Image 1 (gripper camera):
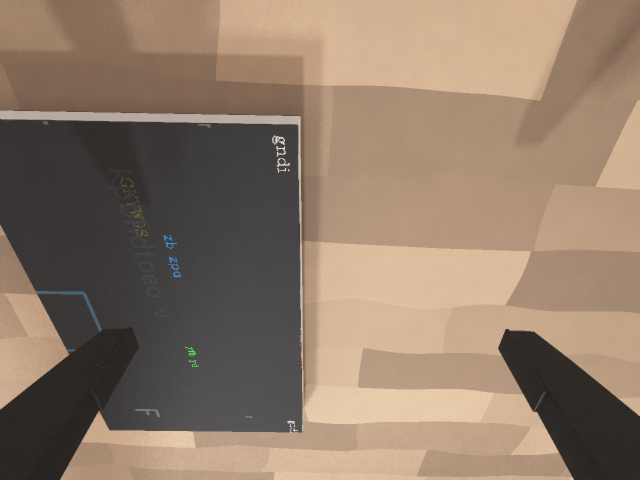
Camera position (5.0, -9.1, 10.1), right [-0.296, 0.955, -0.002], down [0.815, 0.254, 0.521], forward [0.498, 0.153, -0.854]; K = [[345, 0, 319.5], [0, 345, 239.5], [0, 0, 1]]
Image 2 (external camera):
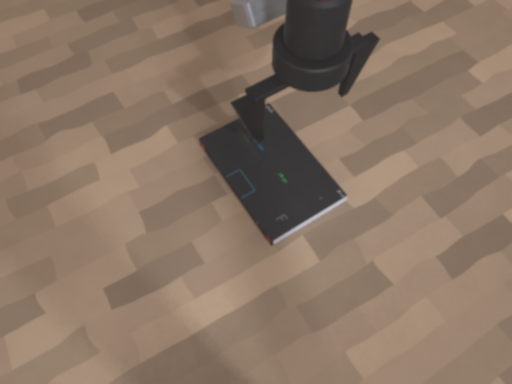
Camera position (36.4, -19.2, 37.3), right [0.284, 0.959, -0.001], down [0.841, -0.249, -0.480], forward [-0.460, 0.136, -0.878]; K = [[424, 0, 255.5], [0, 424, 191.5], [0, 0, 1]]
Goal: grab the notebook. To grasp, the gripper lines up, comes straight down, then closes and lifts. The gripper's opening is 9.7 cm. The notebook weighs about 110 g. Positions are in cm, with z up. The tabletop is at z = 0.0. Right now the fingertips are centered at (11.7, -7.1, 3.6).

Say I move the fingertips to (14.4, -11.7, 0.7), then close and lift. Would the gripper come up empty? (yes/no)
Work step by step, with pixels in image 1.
Open fingertips: (37, 297) and (309, 299)
Their height above the table: 0.7 cm
Way in: clear.
The fingers overlap it by 0.5 cm from their tips.
Width at the pads: 8.7 cm
Once gripped, the pads press on it head-on.
Weight: about 110 g
Center of mass: (181, 310), 0.7 cm horizontally from the middle of where it's gripped
The pads can hold that.
Answer: no

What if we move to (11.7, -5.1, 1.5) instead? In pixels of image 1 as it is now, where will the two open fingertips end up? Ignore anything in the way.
(228, 300) and (525, 301)

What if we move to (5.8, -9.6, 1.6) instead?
(68, 62) and (507, 65)
